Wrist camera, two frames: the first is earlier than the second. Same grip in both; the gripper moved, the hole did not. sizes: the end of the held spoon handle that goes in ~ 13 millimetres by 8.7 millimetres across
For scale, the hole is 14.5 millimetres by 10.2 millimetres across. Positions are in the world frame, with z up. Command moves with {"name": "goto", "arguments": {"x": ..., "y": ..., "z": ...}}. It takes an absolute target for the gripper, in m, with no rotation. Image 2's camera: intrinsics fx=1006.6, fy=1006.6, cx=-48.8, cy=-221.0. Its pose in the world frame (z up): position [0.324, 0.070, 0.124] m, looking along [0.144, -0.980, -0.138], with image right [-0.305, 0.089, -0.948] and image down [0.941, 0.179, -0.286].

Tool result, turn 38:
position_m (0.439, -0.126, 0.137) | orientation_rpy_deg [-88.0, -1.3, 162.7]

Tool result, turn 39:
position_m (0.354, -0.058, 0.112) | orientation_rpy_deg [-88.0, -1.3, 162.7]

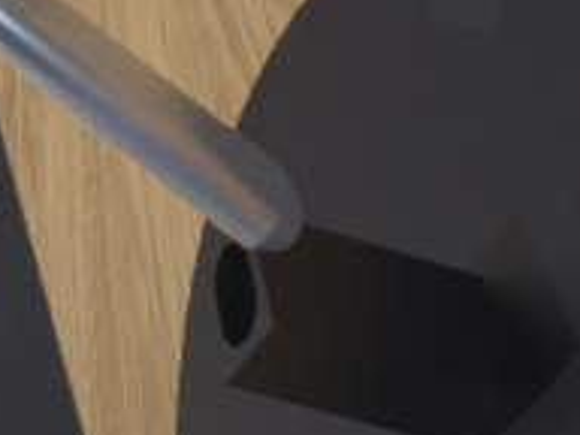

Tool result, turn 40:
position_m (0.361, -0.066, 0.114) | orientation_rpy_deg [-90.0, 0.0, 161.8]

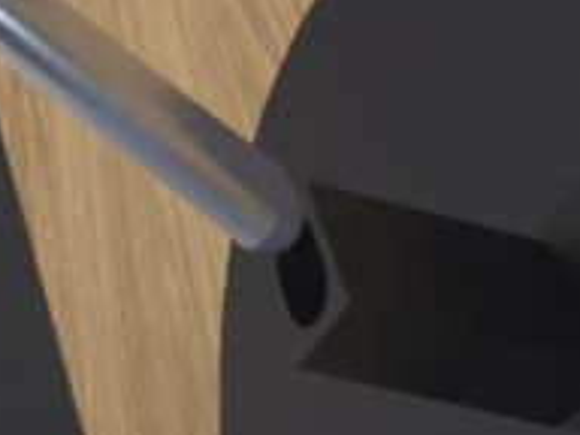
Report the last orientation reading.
[-90.0, 0.0, 161.8]

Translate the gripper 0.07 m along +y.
{"name": "goto", "arguments": {"x": 0.361, "y": 0.004, "z": 0.114}}

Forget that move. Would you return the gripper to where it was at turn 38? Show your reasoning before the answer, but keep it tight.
Now at (0.361, -0.066, 0.114)
Move by (0.078, -0.060, 0.023)
x: 0.361 + 0.078 = 0.439
y: -0.066 - 0.060 = -0.126
z: 0.114 + 0.023 = 0.137
Answer: {"name": "goto", "arguments": {"x": 0.439, "y": -0.126, "z": 0.137}}

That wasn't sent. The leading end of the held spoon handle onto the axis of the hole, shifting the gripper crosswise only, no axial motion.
{"name": "goto", "arguments": {"x": 0.368, "y": -0.068, "z": 0.114}}
